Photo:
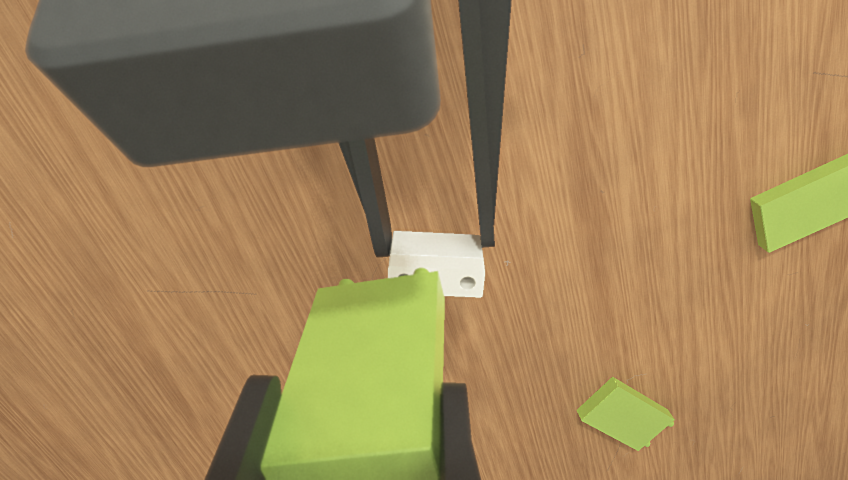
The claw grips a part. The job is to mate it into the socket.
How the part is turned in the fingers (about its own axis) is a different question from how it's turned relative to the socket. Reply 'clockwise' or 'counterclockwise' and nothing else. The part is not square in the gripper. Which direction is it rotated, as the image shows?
counterclockwise

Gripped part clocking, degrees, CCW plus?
+14°

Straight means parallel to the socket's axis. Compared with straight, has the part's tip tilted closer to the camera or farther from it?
Closer to the camera.

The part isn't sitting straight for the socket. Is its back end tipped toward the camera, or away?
Away

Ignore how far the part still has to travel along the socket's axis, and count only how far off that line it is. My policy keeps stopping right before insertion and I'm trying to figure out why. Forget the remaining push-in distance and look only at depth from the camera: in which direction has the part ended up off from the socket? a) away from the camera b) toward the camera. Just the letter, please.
b

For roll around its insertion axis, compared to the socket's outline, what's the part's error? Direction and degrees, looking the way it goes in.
Counterclockwise 14°

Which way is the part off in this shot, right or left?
It's off to the left.
